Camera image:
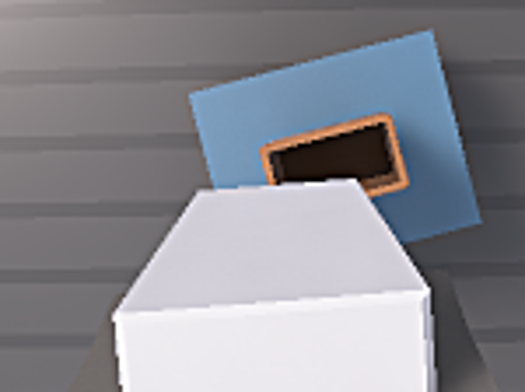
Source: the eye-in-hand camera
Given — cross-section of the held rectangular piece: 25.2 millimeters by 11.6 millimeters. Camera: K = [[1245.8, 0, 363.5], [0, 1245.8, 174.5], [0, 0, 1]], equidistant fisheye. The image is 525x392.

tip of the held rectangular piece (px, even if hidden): (279, 220)
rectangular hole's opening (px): (334, 167)
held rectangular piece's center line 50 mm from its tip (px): (279, 269)
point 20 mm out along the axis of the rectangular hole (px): (333, 171)
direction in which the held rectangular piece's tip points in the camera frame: [-0.06, -0.08, 0.99]

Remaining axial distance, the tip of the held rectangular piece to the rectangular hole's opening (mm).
Unclear when looking along the axis: probably 64 to 93 mm. A side view would help.
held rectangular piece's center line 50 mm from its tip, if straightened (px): (259, 258)

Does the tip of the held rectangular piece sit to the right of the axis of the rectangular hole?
no

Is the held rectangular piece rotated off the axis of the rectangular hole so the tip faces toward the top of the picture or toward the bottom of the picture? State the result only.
up

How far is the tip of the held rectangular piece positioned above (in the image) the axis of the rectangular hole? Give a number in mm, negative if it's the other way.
-4.4

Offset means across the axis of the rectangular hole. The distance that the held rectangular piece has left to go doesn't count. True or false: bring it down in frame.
False

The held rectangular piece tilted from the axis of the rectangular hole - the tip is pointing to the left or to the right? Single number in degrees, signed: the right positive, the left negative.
-2.7

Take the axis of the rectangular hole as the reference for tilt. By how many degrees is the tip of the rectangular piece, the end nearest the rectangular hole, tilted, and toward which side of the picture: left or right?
2.7° to the left

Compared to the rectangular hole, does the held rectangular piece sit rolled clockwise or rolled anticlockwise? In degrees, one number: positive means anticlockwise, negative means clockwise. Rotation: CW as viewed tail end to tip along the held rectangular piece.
-10.4

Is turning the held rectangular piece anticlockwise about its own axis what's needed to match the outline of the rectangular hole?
yes
